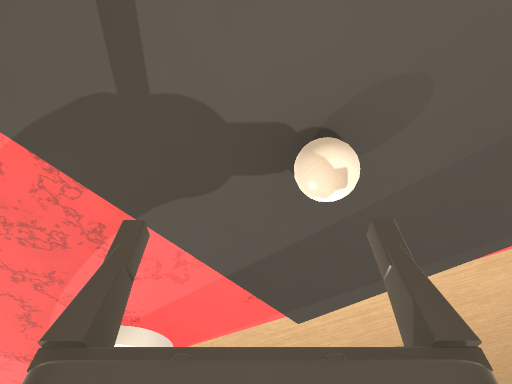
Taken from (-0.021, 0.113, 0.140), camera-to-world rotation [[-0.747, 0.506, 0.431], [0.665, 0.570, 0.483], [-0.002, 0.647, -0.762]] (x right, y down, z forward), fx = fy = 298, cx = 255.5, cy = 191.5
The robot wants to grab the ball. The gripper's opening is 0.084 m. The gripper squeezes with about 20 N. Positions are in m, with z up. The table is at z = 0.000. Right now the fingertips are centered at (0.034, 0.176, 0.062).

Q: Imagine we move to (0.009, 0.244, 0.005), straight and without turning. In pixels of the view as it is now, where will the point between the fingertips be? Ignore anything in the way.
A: (364, 197)

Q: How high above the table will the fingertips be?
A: 0.005 m

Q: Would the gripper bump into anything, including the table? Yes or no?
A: No

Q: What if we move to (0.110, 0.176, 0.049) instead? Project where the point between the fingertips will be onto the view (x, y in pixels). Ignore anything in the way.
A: (148, 276)

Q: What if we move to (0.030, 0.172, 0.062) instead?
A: (259, 217)

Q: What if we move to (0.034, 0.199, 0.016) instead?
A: (286, 186)
